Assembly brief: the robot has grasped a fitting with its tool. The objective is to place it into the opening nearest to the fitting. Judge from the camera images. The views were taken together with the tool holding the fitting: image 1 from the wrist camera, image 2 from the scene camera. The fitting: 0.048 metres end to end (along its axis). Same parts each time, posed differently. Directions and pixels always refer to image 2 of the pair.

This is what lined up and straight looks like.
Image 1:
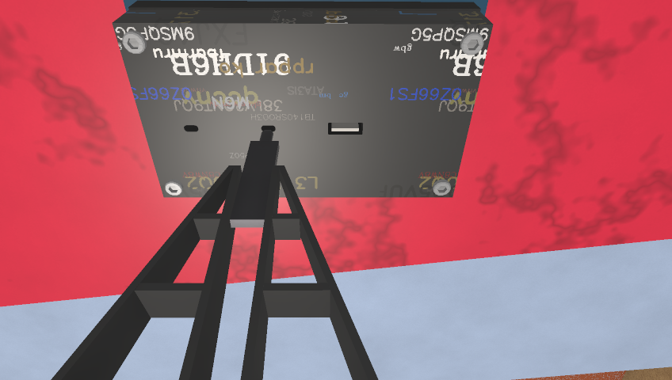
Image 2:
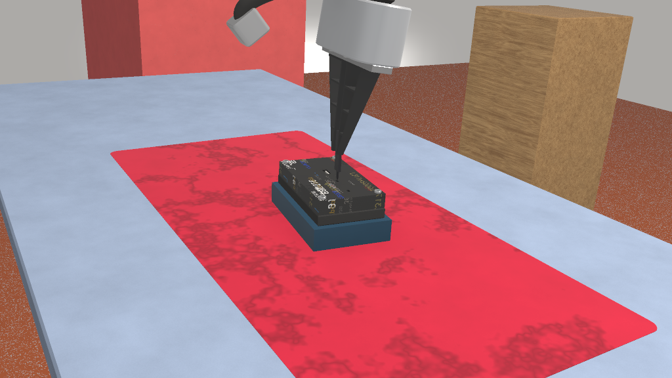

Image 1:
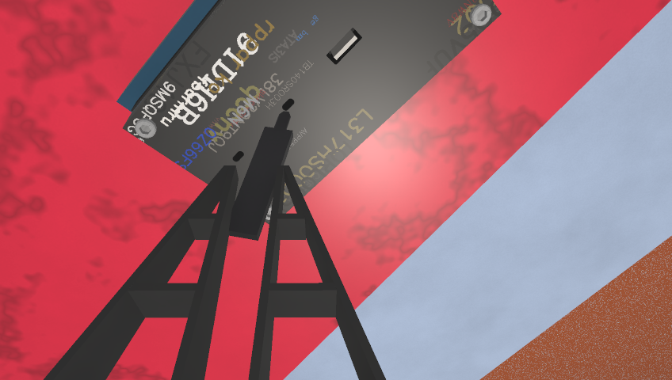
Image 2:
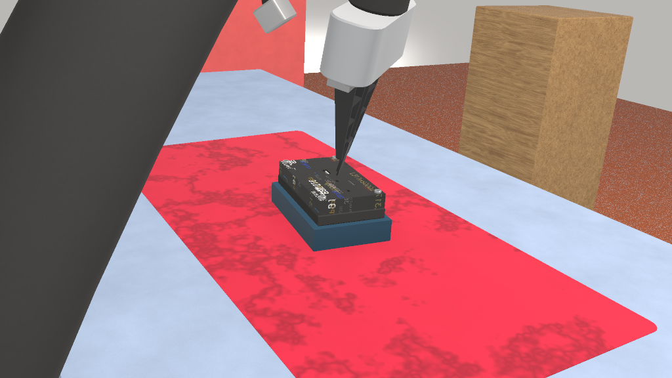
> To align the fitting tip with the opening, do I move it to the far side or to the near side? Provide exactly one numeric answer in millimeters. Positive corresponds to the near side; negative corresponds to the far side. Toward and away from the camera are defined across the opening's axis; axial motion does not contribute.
-1.0
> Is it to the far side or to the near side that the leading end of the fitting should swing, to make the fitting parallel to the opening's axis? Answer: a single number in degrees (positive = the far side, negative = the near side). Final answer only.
-26
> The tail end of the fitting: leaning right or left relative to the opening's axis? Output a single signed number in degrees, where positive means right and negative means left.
12

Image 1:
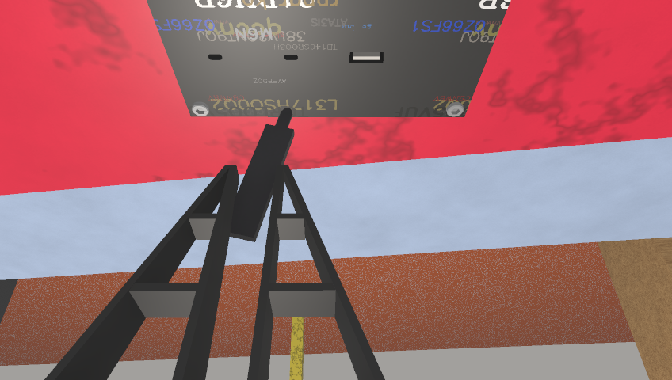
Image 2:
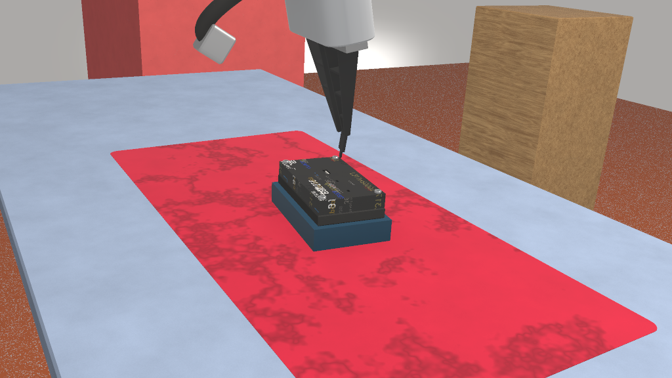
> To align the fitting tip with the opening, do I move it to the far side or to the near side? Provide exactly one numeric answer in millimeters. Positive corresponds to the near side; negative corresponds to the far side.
0.7
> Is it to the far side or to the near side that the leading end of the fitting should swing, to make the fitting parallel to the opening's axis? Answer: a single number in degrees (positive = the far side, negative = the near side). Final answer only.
-12
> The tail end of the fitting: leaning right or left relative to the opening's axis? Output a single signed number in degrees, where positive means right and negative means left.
6

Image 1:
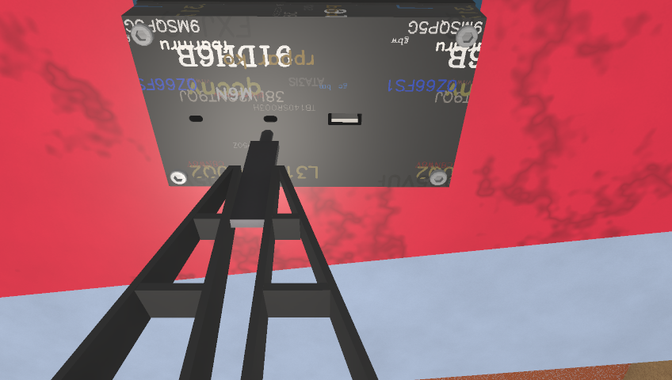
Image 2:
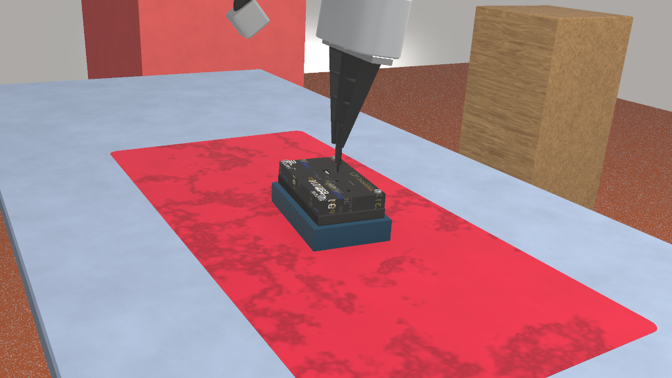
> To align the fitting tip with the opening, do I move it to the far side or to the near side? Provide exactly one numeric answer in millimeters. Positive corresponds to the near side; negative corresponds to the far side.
0.0
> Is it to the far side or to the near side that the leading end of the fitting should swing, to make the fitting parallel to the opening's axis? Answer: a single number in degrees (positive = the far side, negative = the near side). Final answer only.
0
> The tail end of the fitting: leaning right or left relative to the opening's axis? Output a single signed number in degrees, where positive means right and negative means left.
0
